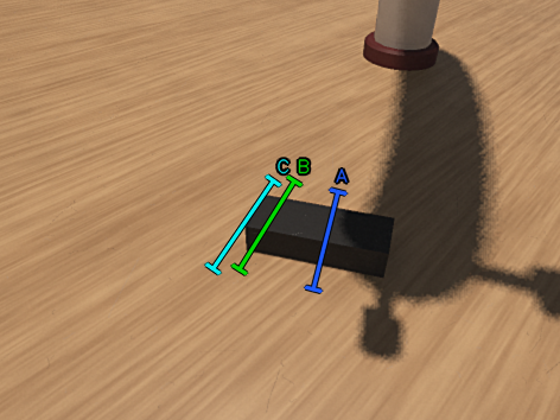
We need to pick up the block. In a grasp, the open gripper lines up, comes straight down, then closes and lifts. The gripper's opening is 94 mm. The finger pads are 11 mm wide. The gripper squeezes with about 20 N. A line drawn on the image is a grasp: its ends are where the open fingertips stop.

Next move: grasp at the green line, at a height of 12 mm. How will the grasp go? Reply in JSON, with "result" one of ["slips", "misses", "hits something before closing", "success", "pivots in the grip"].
{"result": "success"}
